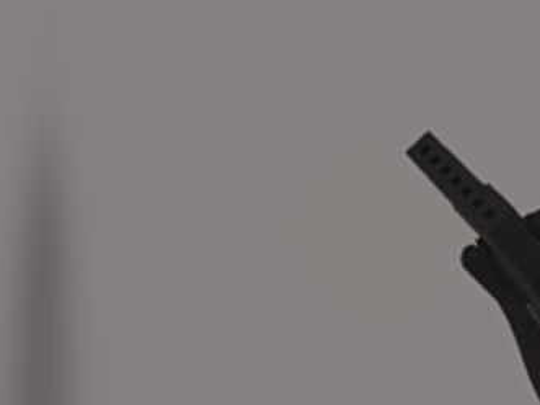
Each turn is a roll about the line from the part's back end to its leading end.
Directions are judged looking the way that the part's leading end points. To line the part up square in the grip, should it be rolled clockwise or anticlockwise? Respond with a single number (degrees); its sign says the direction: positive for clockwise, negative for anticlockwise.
-20.9
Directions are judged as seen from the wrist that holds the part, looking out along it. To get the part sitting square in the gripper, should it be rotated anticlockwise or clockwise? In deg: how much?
Anticlockwise, 20.9°
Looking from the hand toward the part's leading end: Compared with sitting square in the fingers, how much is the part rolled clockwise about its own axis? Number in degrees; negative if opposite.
20.9
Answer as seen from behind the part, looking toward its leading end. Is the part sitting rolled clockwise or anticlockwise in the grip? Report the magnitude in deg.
Clockwise, 20.9°
